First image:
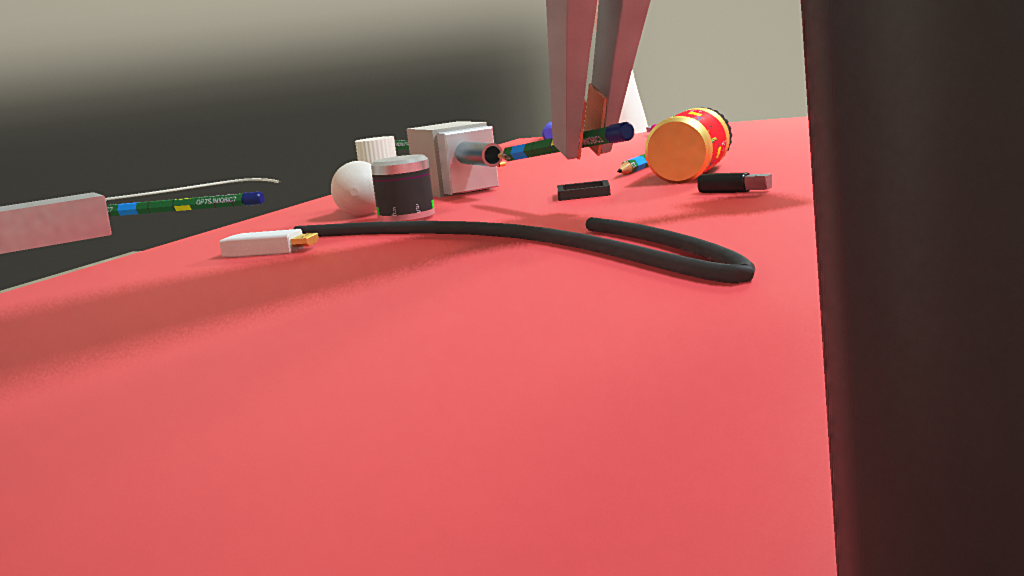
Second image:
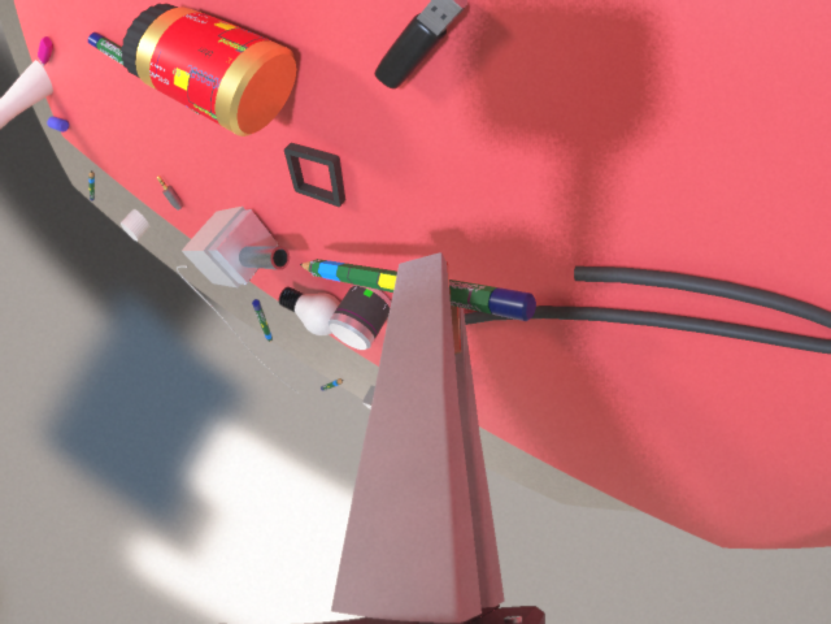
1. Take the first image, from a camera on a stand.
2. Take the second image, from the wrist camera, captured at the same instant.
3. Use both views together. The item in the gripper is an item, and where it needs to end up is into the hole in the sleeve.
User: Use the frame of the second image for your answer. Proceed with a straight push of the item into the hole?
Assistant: Not yet. Tilt the item's tail end 3 degrees toward the top of the picture and 7 degrees away from the viewer, pivoting on its leading end. Shift the item 3 mm toward the top of the picture and 3 mm toward the viewer. Then push it straight in.
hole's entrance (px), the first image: (492, 155)
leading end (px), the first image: (497, 156)
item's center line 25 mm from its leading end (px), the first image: (517, 152)
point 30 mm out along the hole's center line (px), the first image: (515, 156)
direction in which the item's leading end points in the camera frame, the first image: [-0.46, -0.01, 0.89]
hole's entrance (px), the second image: (280, 257)
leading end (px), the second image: (300, 264)
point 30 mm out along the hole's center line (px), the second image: (312, 259)
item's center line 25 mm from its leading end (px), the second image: (325, 269)
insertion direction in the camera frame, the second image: [-0.82, -0.11, 0.56]
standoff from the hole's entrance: 16 mm
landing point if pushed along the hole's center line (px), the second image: (284, 263)
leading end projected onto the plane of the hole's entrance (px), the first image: (485, 155)
